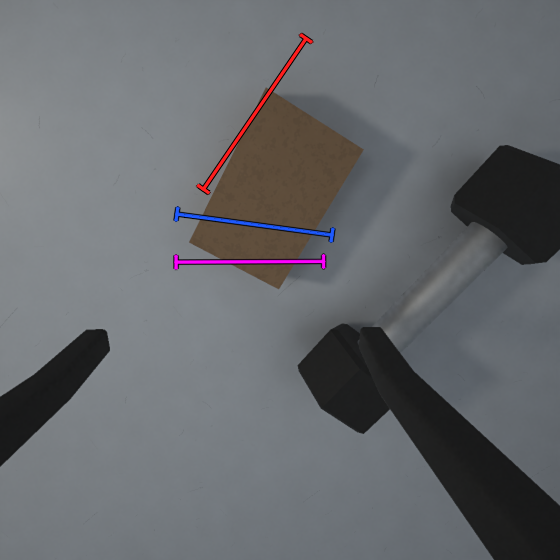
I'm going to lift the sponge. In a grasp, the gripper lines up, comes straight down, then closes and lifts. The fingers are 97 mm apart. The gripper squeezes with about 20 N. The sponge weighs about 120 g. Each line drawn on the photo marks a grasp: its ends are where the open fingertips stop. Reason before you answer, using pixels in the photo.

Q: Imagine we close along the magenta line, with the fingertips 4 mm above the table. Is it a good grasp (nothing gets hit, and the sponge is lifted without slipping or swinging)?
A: Open fingertips: [176, 262] and [323, 261]
Way in: clear.
The fingers overlap it by 22 mm from their tips.
They meet a corner or a slope.
That's too steep for friction to hold.
Answer: No.
